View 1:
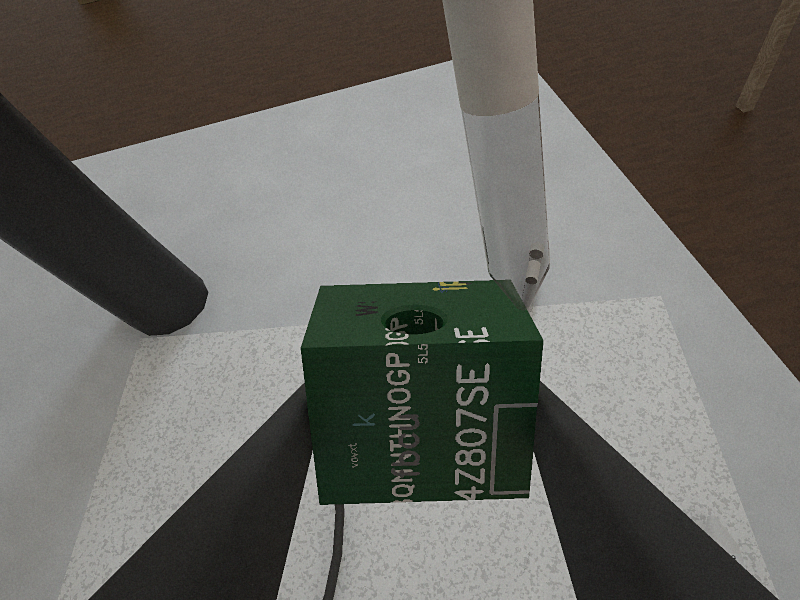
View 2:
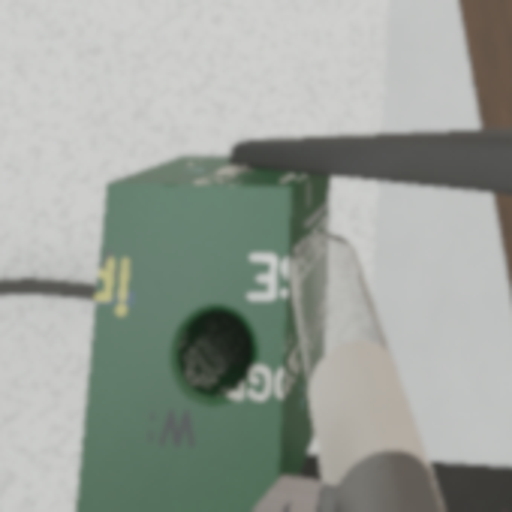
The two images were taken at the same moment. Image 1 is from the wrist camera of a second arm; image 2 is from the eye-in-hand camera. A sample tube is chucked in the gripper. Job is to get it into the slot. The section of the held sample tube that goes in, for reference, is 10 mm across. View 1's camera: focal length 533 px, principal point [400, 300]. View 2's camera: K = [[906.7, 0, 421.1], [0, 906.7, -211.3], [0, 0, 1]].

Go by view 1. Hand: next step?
Tilt the sample tube's rear end 9.9° right and 18.4° away from the camera, pivoting on its tip. Shift the sample tube 21 mm left and 15 mm away from the camera. Then slide it straight in.
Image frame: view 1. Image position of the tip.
[523, 305]
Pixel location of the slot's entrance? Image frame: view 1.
[414, 318]
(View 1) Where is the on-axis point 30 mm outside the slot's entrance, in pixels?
[411, 177]
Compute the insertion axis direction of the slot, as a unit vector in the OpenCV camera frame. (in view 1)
[0.03, 0.91, 0.41]
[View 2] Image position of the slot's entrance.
[214, 354]
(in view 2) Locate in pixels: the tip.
[318, 242]
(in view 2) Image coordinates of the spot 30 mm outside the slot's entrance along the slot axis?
[145, 432]
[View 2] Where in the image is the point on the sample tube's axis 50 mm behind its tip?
[374, 465]
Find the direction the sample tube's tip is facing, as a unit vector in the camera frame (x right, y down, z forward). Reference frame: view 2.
[-0.22, 0.05, 0.97]
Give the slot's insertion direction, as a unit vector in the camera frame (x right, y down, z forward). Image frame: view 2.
[0.07, 0.27, 0.96]
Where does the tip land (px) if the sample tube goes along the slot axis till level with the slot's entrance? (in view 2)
[330, 228]
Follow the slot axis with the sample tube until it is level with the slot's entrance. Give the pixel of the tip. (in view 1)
[519, 358]
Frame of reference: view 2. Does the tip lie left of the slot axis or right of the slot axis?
Right
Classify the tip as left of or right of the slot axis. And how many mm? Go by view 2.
Right, 18 mm
